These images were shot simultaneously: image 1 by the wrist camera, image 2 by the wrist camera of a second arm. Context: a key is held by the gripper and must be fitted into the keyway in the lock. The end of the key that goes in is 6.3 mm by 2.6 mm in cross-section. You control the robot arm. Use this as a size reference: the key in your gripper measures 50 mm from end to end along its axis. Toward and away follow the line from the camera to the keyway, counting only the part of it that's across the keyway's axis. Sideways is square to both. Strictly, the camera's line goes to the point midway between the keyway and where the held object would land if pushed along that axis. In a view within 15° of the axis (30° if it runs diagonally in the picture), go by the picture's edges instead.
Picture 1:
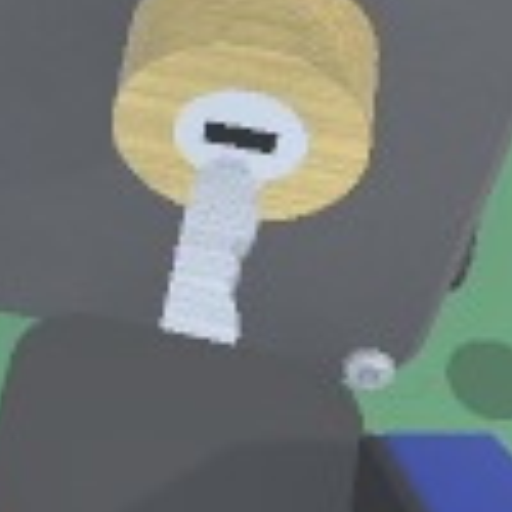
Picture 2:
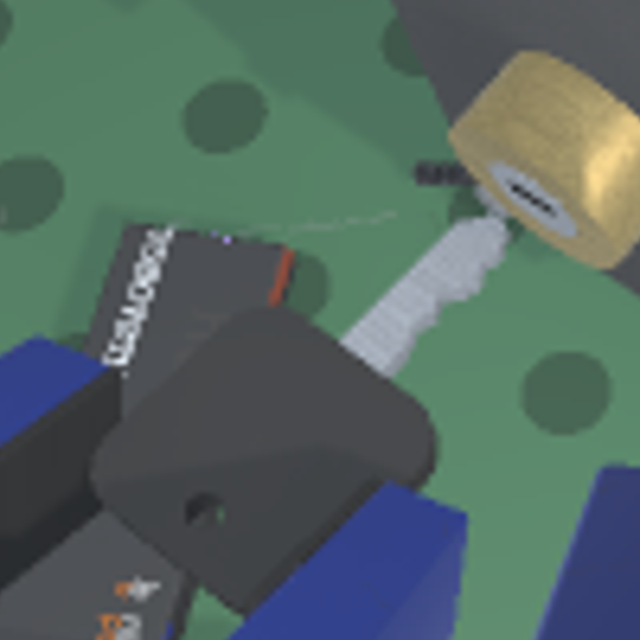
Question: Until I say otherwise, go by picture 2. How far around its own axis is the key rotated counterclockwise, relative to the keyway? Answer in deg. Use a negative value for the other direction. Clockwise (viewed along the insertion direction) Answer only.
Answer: 0

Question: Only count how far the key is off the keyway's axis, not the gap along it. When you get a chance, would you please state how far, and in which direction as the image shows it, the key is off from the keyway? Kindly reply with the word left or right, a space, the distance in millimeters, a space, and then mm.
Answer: left 0.9 mm

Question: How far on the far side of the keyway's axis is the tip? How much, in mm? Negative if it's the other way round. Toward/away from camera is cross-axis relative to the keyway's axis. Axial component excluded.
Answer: -0.9

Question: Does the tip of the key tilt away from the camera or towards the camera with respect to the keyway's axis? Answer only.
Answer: Away

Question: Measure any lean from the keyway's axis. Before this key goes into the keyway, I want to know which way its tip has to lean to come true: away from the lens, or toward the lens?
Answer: Toward the lens

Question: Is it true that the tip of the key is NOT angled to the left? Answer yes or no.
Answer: yes

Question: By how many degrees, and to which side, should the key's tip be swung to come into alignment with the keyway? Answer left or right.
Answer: 4 degrees, left
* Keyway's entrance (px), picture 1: (240, 137)
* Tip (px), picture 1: (231, 168)
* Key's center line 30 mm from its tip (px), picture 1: (179, 430)
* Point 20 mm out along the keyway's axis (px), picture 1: (212, 314)
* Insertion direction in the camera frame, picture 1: [0.19, -0.81, 0.56]
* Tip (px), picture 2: (500, 225)
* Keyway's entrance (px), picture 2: (533, 199)
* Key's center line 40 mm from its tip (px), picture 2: (238, 489)
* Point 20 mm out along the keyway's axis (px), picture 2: (418, 336)
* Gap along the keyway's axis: 4.8 mm
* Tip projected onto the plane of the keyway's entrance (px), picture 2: (528, 192)
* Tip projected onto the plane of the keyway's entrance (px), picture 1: (237, 127)

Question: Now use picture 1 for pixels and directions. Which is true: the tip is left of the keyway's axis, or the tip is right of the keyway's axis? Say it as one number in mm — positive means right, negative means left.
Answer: -0.4

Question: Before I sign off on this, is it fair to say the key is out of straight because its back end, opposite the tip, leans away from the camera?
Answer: No

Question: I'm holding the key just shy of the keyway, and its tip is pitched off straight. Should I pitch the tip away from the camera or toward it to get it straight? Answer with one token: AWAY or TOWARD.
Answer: TOWARD

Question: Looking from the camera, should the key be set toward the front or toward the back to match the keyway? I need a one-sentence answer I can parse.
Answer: It should be set toward the back.

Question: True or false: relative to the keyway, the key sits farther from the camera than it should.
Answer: False
